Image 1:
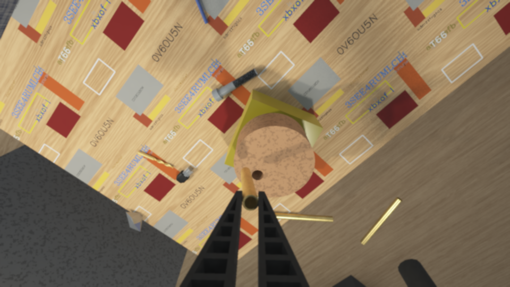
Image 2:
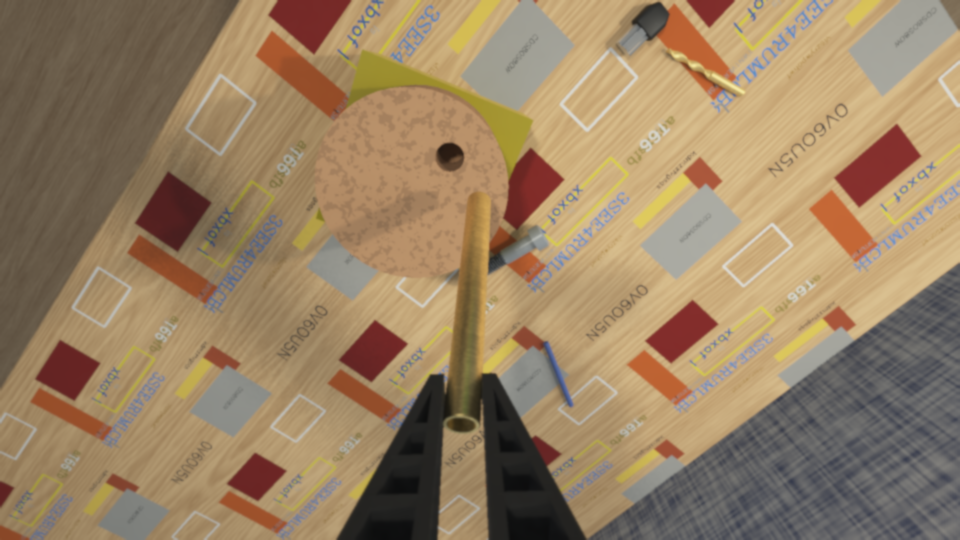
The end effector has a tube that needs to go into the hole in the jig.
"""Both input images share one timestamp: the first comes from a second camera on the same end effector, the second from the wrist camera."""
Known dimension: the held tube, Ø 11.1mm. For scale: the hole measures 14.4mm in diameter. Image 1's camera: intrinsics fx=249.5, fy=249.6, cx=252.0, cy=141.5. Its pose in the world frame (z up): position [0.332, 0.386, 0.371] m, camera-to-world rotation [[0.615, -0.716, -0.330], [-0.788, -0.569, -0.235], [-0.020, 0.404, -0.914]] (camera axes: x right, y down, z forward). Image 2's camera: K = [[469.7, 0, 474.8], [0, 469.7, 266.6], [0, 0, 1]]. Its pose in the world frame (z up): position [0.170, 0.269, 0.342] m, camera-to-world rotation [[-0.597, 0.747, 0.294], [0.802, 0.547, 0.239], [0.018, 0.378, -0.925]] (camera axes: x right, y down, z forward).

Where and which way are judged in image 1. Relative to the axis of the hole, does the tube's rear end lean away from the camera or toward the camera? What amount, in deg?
toward, 20°
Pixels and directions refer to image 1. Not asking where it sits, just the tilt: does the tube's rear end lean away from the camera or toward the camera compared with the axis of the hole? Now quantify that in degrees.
toward, 20°
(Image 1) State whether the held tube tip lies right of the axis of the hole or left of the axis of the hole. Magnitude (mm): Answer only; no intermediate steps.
left, 14.2 mm
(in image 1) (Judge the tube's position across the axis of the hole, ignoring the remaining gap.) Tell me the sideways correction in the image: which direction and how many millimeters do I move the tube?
Right, 14.2 mm
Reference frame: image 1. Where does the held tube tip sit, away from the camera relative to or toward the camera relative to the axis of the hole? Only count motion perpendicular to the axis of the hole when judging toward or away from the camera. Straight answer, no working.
toward
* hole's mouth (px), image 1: (257, 175)
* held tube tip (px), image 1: (245, 172)
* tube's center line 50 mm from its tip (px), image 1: (247, 182)
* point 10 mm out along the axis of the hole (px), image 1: (257, 179)
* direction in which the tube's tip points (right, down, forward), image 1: [-0.06, -0.06, 1.00]
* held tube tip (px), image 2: (479, 201)
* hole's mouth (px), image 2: (449, 157)
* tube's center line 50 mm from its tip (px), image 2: (473, 275)
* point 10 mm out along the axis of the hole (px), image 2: (449, 160)
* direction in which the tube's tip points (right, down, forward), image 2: [0.05, -0.67, 0.74]
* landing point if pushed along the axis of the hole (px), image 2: (478, 190)
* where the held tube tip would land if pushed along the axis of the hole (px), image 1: (246, 162)
